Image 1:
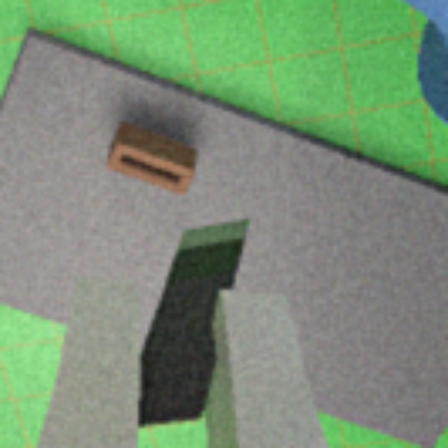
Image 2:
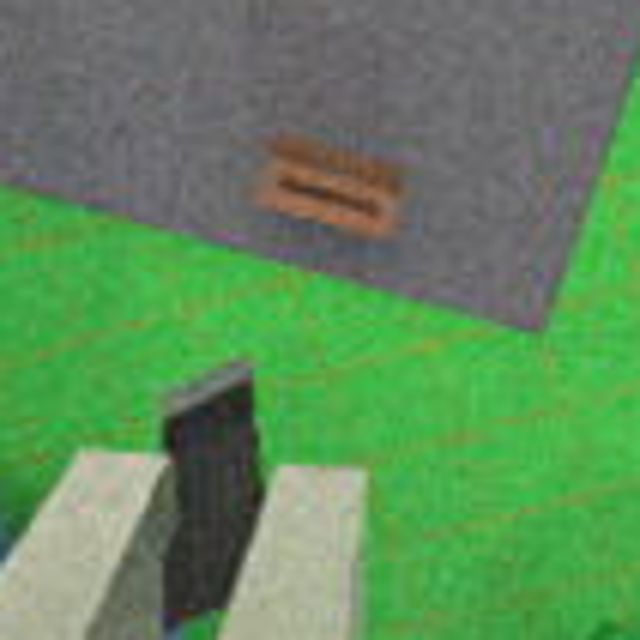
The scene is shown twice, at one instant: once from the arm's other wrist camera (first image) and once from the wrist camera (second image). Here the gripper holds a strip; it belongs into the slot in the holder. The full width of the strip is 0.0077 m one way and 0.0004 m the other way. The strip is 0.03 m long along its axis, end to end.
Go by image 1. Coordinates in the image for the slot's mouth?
(150, 169)
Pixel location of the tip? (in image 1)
(216, 226)
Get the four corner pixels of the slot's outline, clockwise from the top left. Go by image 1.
(123, 155), (180, 176), (177, 183), (120, 162)
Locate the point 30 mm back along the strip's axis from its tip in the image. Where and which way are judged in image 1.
(158, 422)
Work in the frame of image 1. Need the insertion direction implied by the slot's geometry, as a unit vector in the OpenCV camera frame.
[0.01, -0.35, 0.94]
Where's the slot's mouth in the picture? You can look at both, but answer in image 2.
(329, 198)
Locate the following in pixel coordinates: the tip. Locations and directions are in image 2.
(205, 375)
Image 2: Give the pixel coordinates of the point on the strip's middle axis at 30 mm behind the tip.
(218, 606)
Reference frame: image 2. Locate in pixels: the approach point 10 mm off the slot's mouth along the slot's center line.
(318, 244)
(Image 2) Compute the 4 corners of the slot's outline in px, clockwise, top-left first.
(282, 178), (378, 206), (375, 218), (279, 190)
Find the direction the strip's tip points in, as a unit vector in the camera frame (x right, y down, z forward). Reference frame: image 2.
[-0.16, -0.59, 0.79]
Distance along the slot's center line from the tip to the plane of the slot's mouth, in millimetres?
21 mm
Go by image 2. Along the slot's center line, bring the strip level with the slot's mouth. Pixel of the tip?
(240, 267)
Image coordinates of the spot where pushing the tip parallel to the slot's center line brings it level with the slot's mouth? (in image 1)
(215, 135)
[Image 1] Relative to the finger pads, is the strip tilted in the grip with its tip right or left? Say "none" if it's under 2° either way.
Right
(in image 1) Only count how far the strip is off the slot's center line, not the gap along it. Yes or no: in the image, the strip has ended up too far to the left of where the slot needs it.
No
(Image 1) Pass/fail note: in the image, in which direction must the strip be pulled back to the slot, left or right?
Left
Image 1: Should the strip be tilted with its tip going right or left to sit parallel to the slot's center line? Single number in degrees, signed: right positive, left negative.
-9.7
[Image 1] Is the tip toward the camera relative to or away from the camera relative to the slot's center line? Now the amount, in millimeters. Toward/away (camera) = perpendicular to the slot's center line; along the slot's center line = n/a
Toward, 6 mm
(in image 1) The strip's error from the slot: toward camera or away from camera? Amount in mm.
Toward camera, 6 mm.
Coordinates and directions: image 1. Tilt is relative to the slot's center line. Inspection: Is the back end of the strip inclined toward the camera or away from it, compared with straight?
The back end is inclined 2.5° toward the camera.
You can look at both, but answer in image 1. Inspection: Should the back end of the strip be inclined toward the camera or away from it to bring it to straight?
The back end should be inclined 2.5° away from the camera.
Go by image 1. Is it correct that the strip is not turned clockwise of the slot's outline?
Yes
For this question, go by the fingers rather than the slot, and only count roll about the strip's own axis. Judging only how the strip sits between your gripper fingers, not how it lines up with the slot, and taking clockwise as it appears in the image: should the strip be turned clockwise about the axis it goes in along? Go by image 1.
Yes
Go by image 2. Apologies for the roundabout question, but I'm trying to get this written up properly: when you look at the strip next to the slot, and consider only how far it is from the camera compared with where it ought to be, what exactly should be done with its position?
Move it closer to the camera
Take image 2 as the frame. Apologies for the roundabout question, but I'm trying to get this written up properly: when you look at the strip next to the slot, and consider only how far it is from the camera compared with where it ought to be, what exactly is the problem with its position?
It's too far from the camera
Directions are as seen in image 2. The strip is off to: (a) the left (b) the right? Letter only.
a
